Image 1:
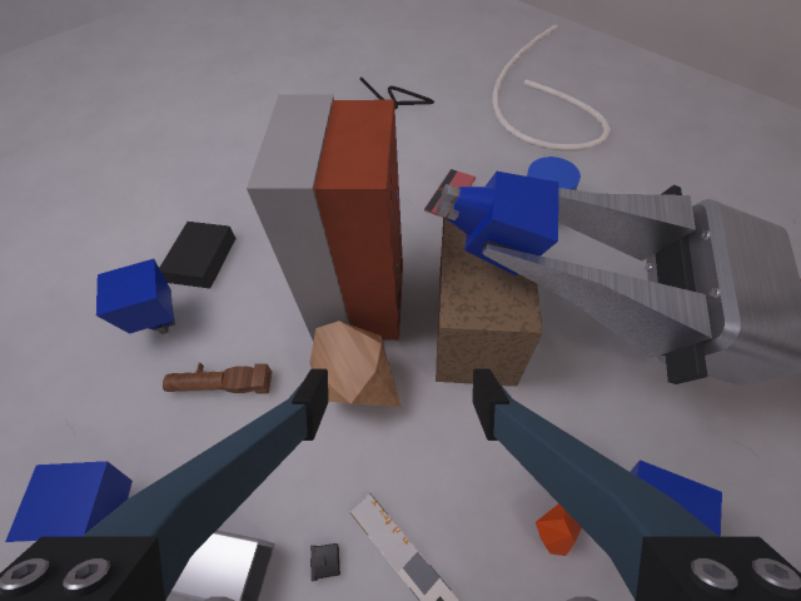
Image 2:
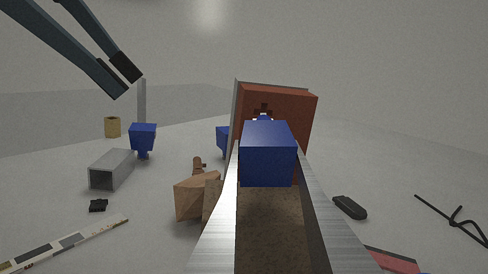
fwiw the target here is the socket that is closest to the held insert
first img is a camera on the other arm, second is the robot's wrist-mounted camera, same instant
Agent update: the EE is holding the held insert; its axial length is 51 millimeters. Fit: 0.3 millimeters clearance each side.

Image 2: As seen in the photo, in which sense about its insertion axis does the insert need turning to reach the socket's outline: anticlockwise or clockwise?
clockwise
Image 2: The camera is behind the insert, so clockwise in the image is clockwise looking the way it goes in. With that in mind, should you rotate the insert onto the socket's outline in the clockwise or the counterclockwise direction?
Rotate it in the clockwise direction.
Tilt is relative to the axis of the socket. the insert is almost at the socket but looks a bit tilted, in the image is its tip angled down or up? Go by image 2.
its tip is angled up.
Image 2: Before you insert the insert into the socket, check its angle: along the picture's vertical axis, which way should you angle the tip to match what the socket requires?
Down
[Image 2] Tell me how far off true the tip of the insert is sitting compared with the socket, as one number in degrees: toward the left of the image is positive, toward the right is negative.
-7.1°
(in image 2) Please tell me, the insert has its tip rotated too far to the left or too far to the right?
Too far to the right.
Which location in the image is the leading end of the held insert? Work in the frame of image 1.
(442, 199)
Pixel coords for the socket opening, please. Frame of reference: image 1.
(391, 190)
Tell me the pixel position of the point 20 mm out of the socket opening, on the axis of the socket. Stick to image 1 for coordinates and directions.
(432, 190)
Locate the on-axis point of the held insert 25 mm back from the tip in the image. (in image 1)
(489, 215)
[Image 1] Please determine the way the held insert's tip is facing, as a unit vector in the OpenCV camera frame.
[-0.95, -0.27, -0.19]
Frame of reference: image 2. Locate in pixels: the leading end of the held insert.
(262, 120)
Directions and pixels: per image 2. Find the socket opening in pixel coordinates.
(263, 112)
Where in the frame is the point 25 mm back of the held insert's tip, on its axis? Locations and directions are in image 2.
(264, 141)
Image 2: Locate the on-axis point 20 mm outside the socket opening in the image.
(268, 119)
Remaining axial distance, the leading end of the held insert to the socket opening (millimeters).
25 mm
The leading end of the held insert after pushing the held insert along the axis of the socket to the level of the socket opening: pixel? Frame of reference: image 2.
(257, 112)
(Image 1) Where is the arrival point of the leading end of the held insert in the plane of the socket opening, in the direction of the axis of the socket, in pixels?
(390, 199)
